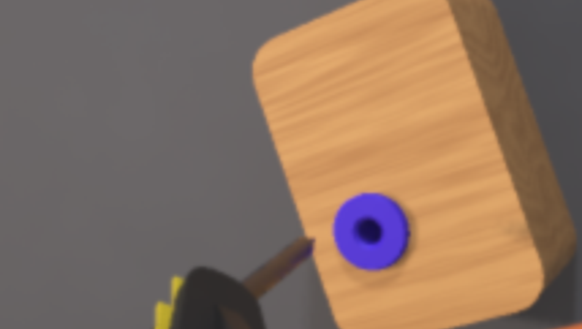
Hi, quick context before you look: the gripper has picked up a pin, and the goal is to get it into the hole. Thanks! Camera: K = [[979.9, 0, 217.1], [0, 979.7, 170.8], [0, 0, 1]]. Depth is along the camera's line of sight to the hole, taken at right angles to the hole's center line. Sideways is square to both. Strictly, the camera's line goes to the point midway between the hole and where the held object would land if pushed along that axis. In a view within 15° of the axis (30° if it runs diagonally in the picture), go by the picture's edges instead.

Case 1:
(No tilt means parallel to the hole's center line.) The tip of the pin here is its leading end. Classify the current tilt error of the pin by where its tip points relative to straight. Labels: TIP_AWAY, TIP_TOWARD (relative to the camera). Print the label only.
TIP_AWAY
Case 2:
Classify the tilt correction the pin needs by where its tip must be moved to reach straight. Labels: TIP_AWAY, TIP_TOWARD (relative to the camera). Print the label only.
TIP_TOWARD
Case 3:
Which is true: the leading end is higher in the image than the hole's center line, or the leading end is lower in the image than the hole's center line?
higher
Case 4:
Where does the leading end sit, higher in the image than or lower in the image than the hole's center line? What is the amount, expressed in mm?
3 mm higher
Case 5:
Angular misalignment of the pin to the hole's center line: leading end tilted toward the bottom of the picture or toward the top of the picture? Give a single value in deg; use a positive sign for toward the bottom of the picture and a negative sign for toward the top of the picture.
-6
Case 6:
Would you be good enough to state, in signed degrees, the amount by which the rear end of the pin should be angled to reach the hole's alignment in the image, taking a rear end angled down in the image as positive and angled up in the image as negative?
-6°
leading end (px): [313, 239]
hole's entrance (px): [368, 232]
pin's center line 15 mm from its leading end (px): [279, 266]
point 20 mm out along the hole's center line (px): [323, 255]
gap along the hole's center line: 22 mm
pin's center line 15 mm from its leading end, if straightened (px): [270, 258]
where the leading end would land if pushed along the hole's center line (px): [363, 217]
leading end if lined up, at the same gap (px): [319, 257]
